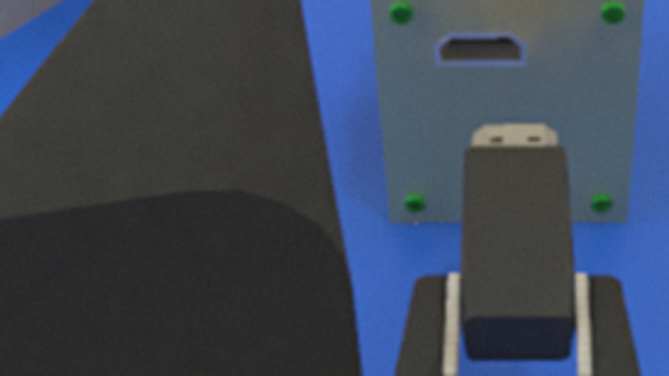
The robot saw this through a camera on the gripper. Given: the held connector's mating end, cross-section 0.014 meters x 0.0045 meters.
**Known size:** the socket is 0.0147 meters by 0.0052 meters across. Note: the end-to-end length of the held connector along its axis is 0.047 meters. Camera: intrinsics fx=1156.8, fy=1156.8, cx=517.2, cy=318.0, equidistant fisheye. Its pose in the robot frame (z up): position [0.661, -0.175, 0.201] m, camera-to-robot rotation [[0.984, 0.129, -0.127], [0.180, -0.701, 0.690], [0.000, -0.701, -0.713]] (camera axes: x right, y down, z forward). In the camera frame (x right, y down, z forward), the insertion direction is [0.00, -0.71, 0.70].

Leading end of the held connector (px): [514, 134]
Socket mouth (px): [480, 49]
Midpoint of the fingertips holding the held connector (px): [517, 282]
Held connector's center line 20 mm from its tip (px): [516, 213]
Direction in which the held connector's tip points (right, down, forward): [-0.01, -0.73, 0.69]
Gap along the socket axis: 19.3 mm
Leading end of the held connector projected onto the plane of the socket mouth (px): [515, 72]
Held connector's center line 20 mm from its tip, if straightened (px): [514, 210]
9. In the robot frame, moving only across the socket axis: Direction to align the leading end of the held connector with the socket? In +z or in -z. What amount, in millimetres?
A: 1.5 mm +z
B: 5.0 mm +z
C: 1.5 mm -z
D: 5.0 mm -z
B
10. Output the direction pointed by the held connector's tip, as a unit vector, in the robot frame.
[-0.19, 0.98, 0.02]
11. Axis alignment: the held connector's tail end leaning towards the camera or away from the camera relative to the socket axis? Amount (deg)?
1° away
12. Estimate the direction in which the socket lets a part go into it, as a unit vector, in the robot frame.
[-0.18, 0.98, 0.00]
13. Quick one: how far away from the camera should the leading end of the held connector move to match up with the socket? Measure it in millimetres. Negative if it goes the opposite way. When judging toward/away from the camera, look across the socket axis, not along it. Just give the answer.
-4.8
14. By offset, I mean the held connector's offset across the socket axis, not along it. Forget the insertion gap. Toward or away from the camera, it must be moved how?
Toward the camera
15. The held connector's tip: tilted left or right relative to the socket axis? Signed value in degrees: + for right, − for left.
-1
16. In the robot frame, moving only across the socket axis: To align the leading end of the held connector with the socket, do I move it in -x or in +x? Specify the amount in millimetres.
6.0 mm -x
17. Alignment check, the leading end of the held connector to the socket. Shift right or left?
Left
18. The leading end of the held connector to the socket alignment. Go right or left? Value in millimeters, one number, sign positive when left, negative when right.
6.3
